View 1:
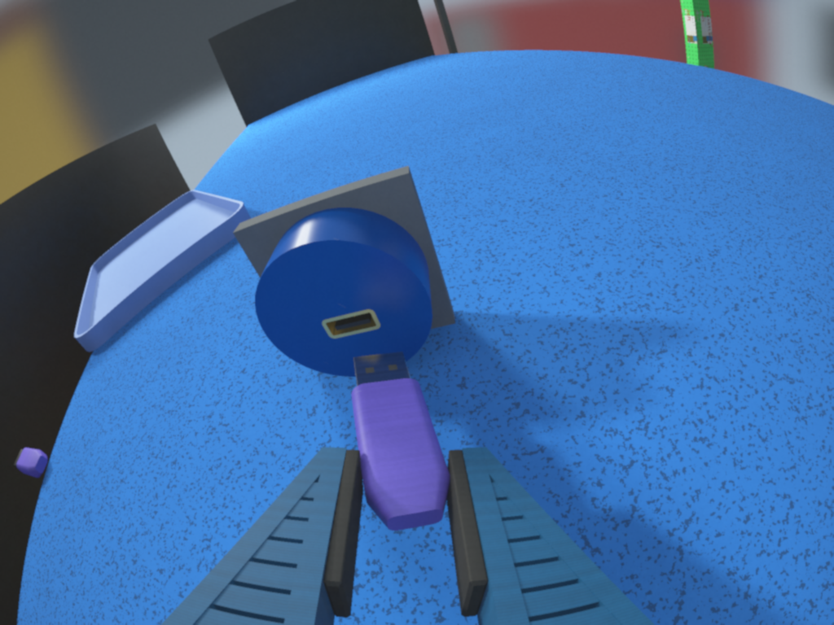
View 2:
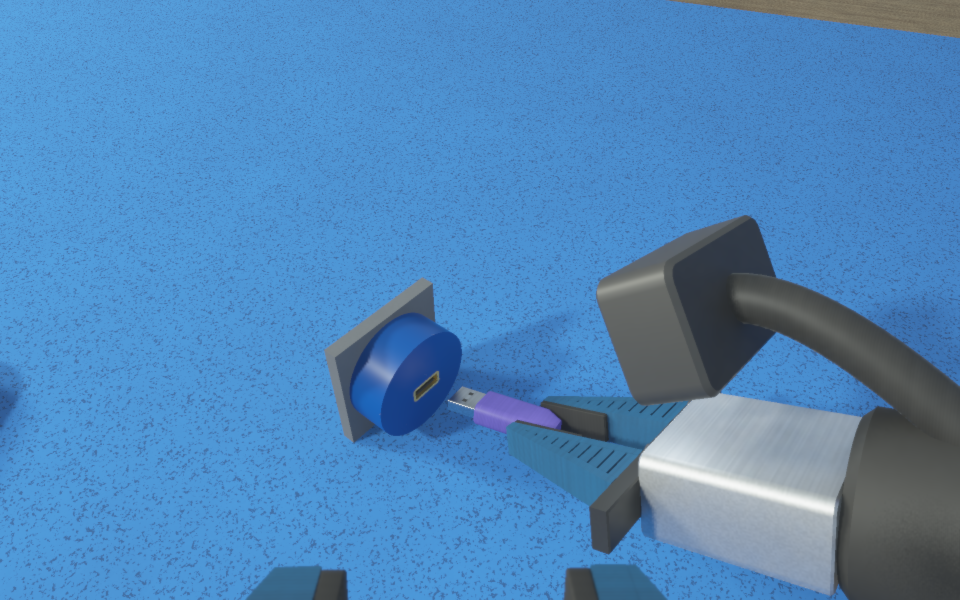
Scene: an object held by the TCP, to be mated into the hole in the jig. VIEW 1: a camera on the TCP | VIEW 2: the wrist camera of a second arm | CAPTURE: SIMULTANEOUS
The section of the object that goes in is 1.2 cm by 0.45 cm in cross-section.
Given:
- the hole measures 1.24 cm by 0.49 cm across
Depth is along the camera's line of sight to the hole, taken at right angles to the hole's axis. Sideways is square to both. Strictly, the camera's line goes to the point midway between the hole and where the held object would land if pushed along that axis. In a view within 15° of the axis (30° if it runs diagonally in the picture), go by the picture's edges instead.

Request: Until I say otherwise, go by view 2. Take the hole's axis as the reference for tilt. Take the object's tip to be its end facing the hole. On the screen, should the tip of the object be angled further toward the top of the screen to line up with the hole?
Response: Yes
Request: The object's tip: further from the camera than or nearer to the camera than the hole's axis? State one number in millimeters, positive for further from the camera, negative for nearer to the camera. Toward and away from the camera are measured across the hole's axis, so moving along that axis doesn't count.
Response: 7.8
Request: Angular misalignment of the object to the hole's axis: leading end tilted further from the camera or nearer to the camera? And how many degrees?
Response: Nearer, 2 degrees
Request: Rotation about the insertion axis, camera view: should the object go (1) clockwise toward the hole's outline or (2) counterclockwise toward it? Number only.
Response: 2
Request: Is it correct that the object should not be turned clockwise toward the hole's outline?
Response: Yes
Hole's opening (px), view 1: [350, 324]
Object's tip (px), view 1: [378, 361]
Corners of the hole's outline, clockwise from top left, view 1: [325, 322], [370, 312], [376, 325], [333, 335]
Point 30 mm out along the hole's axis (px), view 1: [336, 425]
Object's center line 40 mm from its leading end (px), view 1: [411, 506]
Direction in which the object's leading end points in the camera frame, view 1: [-0.21, -0.50, 0.84]
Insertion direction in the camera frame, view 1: [-0.02, -0.64, 0.77]
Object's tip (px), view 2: [454, 397]
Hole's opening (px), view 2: [426, 386]
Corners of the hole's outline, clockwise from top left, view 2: [415, 391], [436, 372], [437, 380], [416, 399]
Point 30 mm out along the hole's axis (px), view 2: [486, 426]
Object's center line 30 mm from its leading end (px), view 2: [524, 420]
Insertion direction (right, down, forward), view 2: [-0.77, -0.43, 0.47]
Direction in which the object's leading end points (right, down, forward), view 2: [-0.89, -0.23, 0.40]
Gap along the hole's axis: 9.2 mm
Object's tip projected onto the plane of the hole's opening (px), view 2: [437, 386]
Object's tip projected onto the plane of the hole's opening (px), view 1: [380, 334]
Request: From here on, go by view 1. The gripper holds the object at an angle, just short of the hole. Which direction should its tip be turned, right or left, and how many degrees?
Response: Right, 9 degrees
